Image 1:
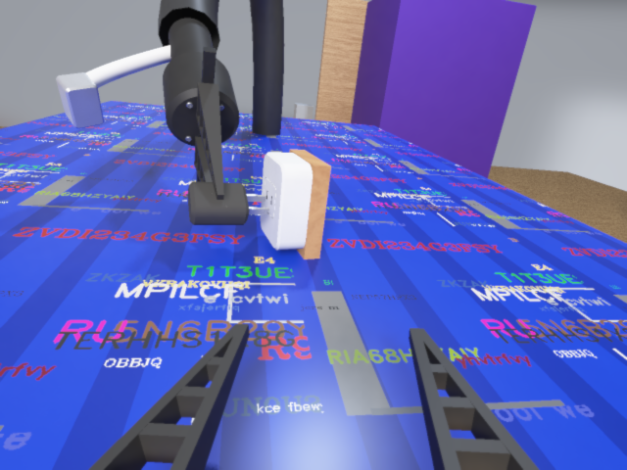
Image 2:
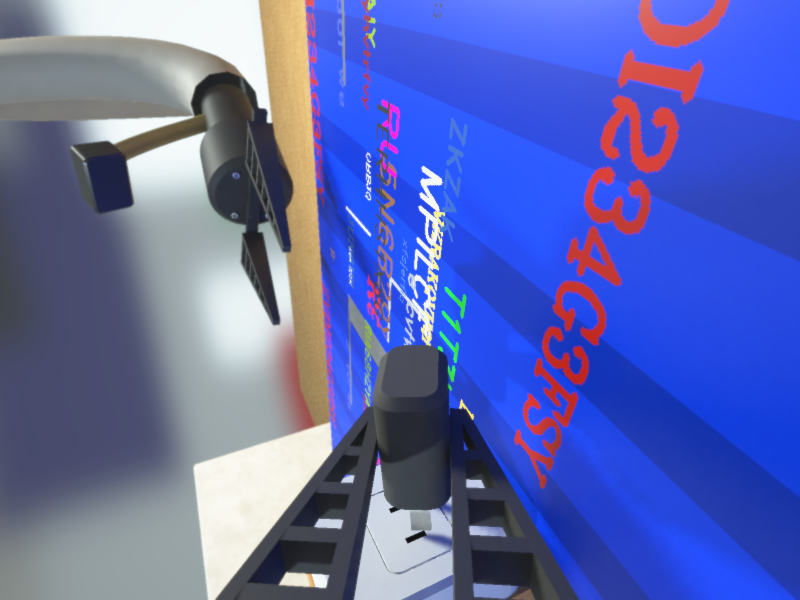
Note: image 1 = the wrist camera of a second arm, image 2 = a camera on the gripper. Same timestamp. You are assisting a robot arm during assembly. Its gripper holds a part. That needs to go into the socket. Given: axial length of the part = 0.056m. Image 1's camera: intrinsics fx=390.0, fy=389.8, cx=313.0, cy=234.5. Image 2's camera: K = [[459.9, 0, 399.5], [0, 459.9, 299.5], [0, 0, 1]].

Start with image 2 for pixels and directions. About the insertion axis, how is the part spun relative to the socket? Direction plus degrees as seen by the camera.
CW 29.6°
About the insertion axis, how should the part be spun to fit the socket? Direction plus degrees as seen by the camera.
CCW 29.6°
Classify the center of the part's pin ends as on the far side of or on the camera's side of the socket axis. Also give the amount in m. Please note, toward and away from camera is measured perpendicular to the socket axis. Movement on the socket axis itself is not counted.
far side, 0.0022 m
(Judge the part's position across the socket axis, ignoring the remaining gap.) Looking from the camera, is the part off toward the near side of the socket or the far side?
Far side
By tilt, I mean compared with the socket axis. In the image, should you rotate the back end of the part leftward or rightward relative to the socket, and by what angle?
Rightward, 1.9°
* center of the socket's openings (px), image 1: x=269, y=197
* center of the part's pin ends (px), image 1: x=267, y=204
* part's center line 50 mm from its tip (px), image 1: x=198, y=203
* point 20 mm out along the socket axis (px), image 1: x=242, y=197
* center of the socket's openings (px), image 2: x=407, y=521
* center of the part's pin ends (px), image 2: x=422, y=512
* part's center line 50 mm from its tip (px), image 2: x=412, y=386
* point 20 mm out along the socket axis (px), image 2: x=404, y=474
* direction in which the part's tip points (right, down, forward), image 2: [0.07, 0.91, 0.42]
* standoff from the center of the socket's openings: 0.0014 m
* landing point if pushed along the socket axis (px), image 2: x=422, y=515
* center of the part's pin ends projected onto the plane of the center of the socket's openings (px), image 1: x=268, y=204
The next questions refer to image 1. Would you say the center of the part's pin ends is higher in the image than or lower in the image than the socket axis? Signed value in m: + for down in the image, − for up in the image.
0.0052
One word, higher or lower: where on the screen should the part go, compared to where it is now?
higher
